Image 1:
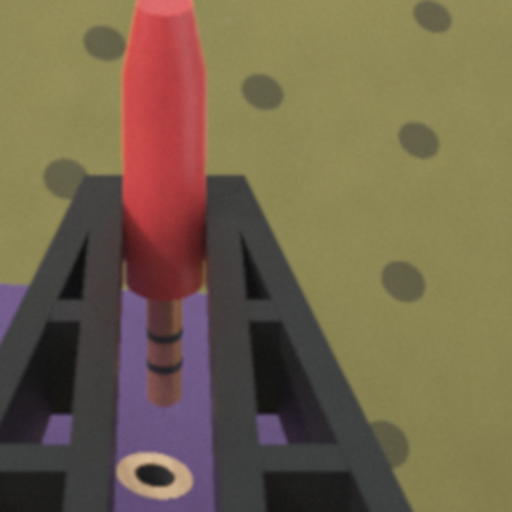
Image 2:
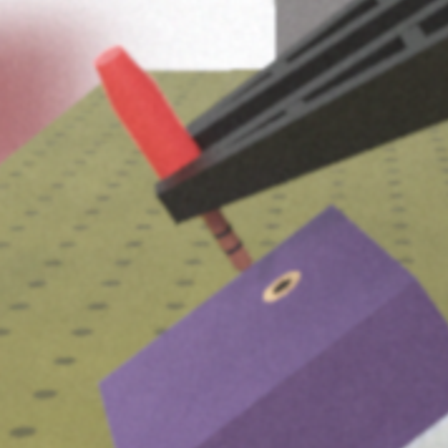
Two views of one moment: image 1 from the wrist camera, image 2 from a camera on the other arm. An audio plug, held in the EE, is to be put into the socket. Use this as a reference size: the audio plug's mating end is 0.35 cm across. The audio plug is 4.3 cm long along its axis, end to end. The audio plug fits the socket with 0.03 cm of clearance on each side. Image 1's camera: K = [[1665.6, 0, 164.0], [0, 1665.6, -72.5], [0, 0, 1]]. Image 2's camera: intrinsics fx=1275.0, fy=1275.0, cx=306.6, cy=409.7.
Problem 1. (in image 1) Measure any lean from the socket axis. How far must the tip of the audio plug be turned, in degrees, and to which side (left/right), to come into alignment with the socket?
8 degrees, left
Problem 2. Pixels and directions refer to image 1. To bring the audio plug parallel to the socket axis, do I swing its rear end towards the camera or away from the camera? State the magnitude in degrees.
7° away
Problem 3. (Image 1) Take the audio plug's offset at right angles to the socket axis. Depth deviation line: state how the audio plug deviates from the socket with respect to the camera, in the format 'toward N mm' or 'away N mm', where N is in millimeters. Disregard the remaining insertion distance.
away 3 mm
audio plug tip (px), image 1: (164, 400)
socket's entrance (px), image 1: (154, 475)
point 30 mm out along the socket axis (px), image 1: (203, 197)
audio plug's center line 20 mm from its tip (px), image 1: (164, 224)
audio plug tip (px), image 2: (245, 266)
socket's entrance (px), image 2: (281, 286)
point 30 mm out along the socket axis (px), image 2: (176, 146)
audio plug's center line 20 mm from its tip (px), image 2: (185, 174)
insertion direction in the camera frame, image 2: [0.56, 0.71, 0.44]
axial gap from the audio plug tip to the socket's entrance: 7 mm
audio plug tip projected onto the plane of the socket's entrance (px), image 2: (268, 295)
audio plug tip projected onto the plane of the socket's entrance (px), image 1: (154, 458)
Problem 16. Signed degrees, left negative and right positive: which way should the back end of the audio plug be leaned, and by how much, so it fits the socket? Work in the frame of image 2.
-4°
